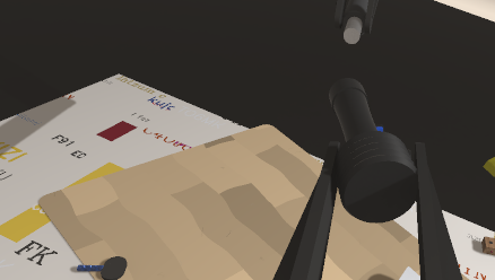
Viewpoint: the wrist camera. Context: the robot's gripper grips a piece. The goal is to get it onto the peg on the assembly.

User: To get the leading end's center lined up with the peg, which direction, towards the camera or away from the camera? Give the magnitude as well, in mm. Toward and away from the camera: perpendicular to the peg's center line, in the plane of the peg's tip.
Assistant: Towards, 2.8 mm
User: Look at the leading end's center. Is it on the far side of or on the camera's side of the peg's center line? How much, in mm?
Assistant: Far side, 2.8 mm
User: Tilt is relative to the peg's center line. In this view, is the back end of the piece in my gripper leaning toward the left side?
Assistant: No
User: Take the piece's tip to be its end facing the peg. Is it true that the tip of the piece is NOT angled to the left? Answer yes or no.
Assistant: no
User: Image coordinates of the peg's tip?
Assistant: (351, 36)
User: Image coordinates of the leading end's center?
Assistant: (346, 94)
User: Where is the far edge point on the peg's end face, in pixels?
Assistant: (349, 43)
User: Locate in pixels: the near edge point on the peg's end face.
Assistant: (353, 28)
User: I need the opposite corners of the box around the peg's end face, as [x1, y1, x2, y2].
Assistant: [343, 28, 359, 44]
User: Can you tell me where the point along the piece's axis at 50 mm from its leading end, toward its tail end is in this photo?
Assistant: (372, 165)
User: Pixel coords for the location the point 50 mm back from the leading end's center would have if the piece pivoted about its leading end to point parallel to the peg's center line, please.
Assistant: (330, 168)
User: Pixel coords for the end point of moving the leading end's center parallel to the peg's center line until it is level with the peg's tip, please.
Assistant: (357, 43)
